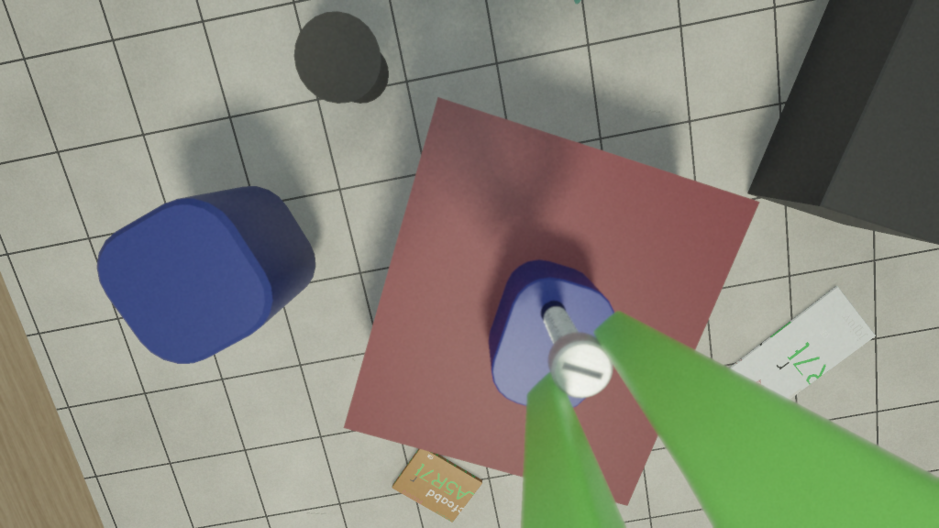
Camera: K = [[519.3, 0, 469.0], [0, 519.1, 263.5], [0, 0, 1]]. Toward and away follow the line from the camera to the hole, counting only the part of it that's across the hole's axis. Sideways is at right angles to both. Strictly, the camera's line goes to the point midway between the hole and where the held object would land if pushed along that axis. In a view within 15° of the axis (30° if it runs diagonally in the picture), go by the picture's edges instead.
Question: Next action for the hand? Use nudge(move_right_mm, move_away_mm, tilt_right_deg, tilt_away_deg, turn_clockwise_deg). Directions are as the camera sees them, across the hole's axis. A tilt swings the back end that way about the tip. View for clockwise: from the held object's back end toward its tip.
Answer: nudge(0.1, 0.2, 0, 0, 0)

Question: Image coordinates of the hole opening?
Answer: [553, 312]

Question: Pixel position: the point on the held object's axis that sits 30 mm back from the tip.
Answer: [582, 369]

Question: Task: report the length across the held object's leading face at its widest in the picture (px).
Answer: 24 px

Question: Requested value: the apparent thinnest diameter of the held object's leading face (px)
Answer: 22 px

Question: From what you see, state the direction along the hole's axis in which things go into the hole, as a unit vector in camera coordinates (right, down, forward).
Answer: [0.00, -0.22, 0.97]

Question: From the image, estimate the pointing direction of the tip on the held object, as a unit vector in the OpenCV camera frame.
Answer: [0.00, -0.22, 0.98]

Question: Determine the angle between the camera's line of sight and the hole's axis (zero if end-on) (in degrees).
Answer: 20°

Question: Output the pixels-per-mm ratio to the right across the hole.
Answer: 4.0

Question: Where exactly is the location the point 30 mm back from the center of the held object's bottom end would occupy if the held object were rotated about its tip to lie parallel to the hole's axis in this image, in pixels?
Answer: [582, 370]

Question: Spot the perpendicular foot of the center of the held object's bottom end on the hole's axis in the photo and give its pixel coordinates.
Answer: [556, 318]

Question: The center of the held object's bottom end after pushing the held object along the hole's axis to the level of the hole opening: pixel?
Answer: [552, 312]
